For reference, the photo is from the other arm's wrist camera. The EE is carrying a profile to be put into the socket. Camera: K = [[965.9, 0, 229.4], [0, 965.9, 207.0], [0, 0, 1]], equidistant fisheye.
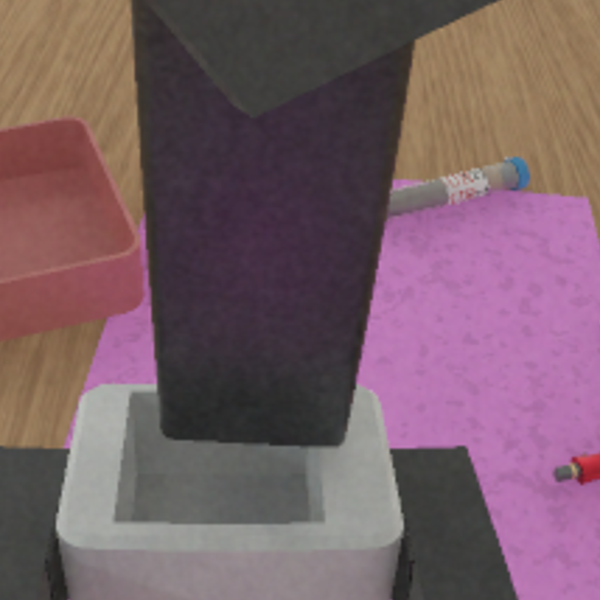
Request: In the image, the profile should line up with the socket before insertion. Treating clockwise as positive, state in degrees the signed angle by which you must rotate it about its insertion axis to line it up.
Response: -3°
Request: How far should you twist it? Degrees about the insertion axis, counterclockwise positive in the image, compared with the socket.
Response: +3
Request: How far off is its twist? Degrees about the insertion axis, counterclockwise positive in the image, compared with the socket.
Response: -3
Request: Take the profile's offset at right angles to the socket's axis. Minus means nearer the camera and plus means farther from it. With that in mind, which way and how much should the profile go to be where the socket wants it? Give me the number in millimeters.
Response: -14.8 mm
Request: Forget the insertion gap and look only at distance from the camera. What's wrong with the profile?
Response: Too far from the camera.
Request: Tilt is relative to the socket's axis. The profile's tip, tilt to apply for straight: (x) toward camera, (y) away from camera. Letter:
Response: x
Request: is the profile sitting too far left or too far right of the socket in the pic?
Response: too far right
